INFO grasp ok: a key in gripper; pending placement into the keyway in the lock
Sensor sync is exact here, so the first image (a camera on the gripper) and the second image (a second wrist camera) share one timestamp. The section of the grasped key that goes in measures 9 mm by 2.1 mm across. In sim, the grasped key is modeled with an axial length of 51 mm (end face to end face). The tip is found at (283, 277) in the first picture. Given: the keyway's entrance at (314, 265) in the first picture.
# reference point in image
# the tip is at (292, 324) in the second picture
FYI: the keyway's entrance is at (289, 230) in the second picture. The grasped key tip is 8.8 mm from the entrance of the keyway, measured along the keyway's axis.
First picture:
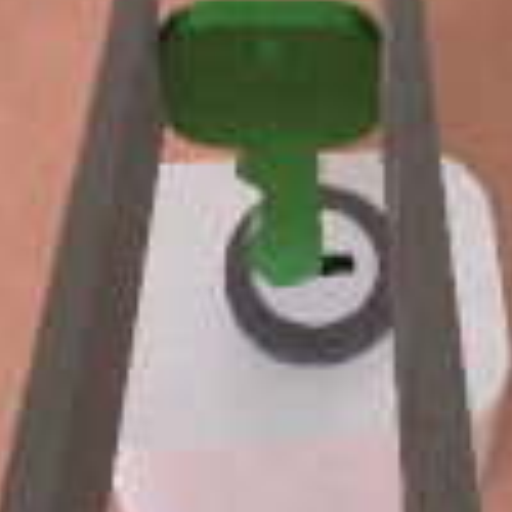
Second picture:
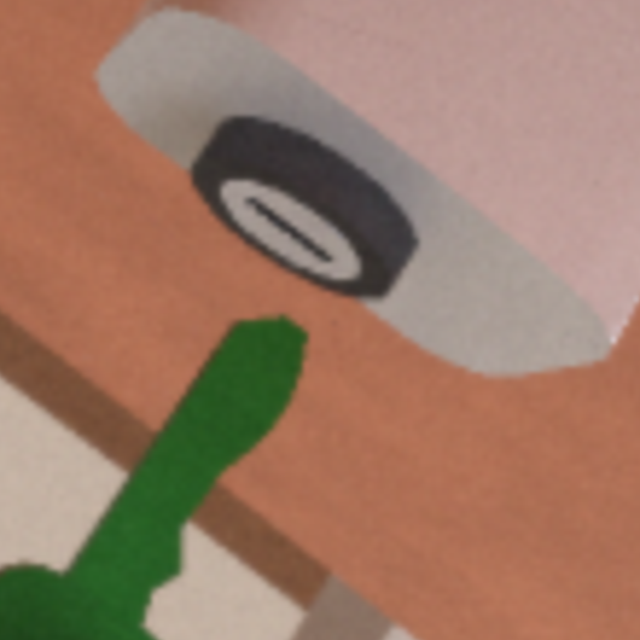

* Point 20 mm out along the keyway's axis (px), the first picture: (312, 190)
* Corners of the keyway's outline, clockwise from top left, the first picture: (273, 257), (353, 252), (355, 273), (274, 279)
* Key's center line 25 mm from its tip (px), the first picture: (276, 162)
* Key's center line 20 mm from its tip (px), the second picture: (168, 509)
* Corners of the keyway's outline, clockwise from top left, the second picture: (243, 201), (253, 196), (336, 258), (325, 263)
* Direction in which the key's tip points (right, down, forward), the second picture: [0.56, -0.83, 0.02]
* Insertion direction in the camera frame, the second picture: [0.54, -0.84, 0.09]
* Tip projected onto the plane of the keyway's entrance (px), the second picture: (343, 246)
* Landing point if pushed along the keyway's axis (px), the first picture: (284, 308)

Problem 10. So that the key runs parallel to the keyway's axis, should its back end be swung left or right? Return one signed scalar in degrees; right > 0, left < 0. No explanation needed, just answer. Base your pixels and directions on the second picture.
1

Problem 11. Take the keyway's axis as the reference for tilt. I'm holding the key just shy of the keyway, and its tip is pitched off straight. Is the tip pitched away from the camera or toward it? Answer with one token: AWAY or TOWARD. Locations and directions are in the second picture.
TOWARD

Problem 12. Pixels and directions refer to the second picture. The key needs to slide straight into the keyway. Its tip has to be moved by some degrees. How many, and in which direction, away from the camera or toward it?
4 degrees, away from the camera.

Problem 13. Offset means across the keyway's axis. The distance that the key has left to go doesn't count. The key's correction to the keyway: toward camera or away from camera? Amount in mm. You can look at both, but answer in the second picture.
Away from camera, 4 mm.

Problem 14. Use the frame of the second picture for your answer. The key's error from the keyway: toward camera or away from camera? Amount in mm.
Toward camera, 4 mm.

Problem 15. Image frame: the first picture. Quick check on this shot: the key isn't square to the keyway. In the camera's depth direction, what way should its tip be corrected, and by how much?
Away from the camera, 4°

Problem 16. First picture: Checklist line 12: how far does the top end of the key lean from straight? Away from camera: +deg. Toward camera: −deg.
4°
